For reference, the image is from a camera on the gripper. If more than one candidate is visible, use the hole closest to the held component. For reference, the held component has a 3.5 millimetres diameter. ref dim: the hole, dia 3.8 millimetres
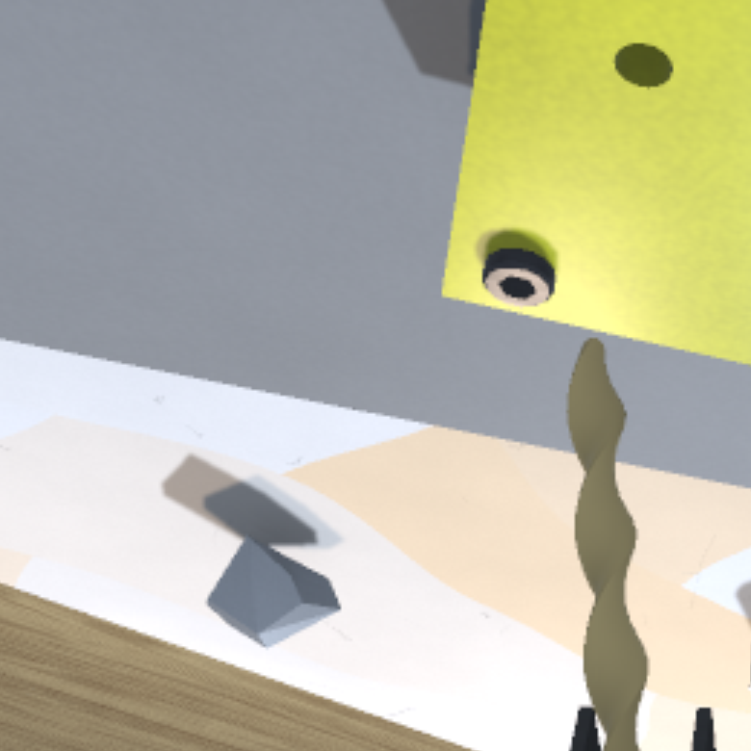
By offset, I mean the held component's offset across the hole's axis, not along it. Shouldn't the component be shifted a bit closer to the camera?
Yes
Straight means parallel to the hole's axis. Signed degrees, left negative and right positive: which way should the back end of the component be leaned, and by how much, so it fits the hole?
-9°
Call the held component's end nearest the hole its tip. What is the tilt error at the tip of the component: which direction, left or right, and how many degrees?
Left, 9°
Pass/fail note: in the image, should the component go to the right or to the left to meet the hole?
To the right
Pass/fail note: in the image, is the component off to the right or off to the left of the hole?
Off to the left
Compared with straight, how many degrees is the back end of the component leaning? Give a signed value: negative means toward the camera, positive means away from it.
-8°
